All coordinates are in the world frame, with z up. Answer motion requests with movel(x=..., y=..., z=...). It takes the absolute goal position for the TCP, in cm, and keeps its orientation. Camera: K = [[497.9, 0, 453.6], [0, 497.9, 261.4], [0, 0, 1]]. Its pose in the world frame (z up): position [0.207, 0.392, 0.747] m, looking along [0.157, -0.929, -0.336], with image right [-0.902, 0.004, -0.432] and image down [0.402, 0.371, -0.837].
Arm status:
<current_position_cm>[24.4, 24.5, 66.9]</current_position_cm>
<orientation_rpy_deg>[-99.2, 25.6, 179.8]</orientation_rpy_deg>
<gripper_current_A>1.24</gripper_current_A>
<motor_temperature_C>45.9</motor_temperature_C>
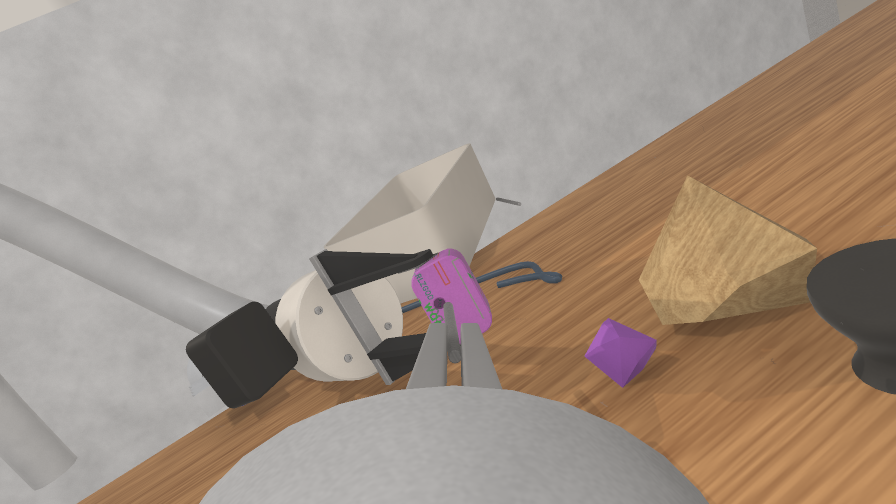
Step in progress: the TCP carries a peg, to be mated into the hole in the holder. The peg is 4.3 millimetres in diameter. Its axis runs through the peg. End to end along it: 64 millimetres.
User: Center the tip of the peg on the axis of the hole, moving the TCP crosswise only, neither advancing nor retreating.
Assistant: movel(x=24.9, y=24.5, z=66.9)

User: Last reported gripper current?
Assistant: 1.24 A

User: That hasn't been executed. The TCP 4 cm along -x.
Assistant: movel(x=20.4, y=24.5, z=66.9)
